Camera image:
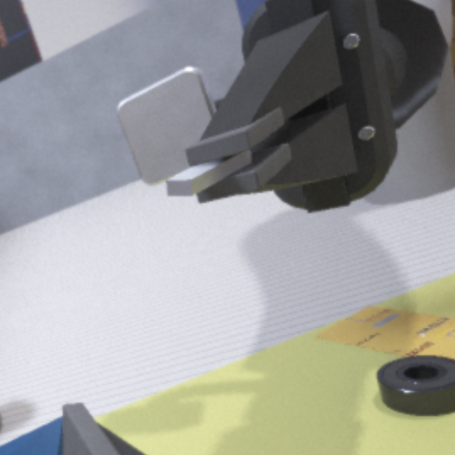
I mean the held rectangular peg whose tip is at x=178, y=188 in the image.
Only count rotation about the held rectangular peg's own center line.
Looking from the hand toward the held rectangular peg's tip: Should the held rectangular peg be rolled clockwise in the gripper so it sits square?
yes

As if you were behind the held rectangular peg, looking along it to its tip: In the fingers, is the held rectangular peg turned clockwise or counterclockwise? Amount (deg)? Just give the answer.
counterclockwise, 11°
